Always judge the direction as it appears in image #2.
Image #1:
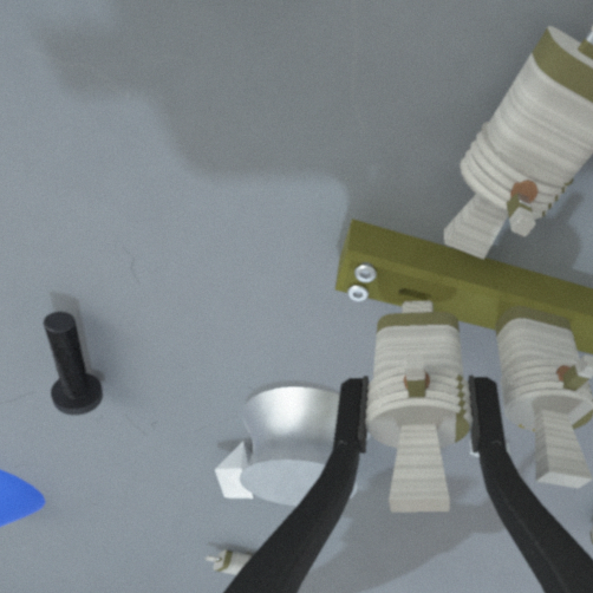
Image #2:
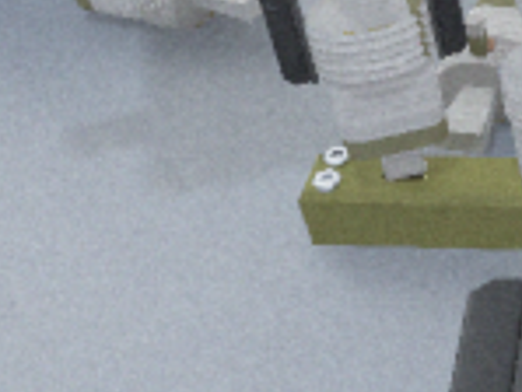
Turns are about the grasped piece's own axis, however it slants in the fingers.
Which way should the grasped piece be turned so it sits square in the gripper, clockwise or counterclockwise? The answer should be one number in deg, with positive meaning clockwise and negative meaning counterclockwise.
2

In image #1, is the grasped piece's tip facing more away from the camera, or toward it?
away

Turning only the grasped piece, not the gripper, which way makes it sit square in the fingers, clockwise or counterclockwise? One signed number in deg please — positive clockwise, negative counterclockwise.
2
